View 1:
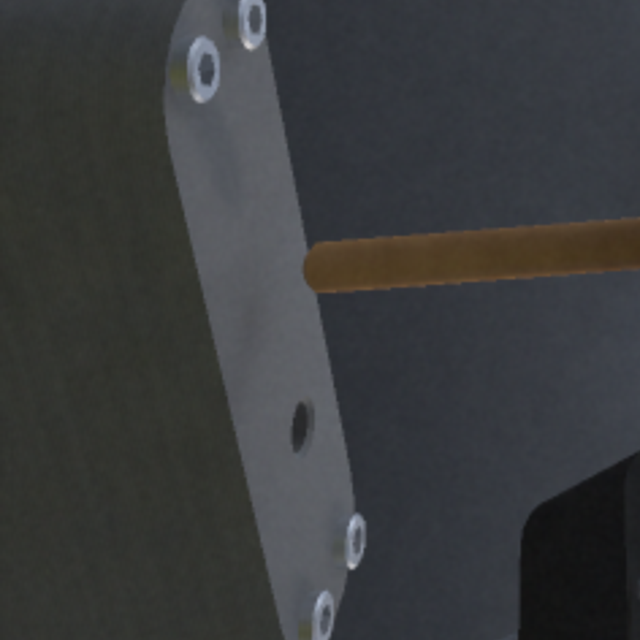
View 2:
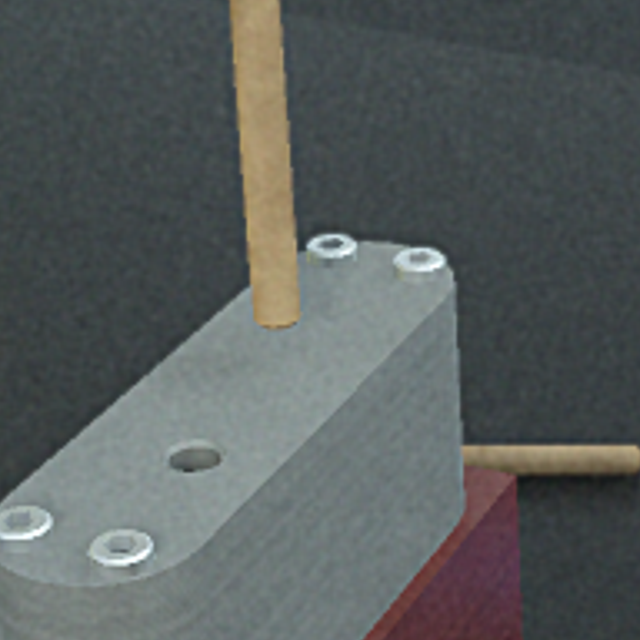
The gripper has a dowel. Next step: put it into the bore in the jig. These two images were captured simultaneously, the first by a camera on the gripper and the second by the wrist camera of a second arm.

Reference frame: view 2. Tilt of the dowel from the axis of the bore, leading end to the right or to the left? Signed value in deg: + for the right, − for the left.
-0.4
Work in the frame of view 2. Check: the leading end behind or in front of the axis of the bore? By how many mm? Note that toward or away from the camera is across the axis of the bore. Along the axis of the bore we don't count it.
16.9 mm behind
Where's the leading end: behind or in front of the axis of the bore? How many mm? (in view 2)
16.9 mm behind
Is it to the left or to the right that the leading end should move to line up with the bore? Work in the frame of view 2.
left
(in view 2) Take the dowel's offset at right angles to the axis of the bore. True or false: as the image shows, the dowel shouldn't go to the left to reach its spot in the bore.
False
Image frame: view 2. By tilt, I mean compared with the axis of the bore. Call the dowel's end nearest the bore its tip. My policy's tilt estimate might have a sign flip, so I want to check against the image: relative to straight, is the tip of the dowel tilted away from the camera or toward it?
The tip is tilted toward the camera.
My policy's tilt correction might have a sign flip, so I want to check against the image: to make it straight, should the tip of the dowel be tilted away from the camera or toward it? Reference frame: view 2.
The tip should be tilted away from the camera.
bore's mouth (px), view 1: x=303, y=427
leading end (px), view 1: x=310, y=268
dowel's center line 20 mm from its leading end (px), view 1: x=524, y=252
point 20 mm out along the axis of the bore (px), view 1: x=508, y=420
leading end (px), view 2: x=277, y=324
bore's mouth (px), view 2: x=194, y=455
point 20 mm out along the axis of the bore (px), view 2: x=175, y=255
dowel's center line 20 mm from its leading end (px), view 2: x=263, y=126
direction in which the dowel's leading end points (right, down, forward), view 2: [0.09, 0.96, 0.27]
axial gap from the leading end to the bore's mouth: 4.1 mm
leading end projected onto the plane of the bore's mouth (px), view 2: x=280, y=362
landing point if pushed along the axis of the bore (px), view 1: x=265, y=269
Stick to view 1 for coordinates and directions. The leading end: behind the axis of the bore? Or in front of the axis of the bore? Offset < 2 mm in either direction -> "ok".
in front
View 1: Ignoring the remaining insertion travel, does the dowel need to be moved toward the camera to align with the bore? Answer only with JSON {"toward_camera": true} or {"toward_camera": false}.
{"toward_camera": false}
